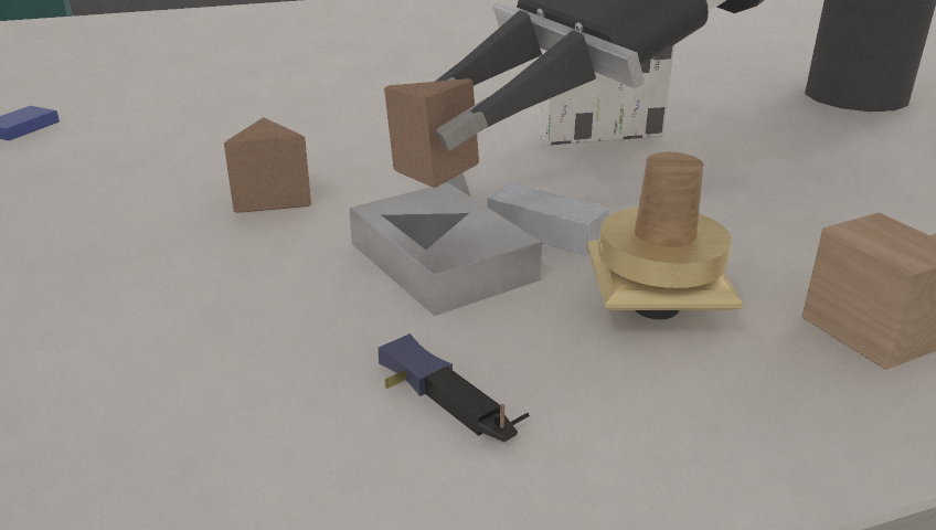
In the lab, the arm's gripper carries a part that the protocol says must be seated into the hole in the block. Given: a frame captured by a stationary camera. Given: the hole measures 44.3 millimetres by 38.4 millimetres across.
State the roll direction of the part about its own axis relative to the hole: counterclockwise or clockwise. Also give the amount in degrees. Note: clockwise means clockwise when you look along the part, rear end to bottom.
Clockwise, 2.4°

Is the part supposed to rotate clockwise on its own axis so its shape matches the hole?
No

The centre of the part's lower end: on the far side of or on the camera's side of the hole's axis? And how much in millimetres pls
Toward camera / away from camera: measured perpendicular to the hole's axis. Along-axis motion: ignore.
Far side, 11.7 mm

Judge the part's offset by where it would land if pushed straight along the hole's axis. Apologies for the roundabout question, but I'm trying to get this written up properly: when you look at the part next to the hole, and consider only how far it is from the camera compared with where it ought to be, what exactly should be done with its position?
Move it closer to the camera

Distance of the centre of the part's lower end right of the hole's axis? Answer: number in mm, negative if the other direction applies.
5.6

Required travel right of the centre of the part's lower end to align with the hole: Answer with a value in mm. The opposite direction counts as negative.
-5.6

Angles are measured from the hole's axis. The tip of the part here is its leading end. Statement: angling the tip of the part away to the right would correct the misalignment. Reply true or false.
false

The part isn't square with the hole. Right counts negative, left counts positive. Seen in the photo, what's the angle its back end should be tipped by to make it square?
-4.6°

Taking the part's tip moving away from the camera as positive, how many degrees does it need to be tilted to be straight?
7.5°
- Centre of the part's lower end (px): x=435, y=175
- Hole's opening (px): x=425, y=225
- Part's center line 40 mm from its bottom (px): x=427, y=92
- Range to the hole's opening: 40.6 cm
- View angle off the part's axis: 74.7°
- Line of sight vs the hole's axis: 63.8°
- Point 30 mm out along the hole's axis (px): x=424, y=167
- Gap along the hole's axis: 21.3 mm
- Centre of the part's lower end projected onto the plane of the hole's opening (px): x=436, y=214
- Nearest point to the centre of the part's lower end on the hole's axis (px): x=424, y=184
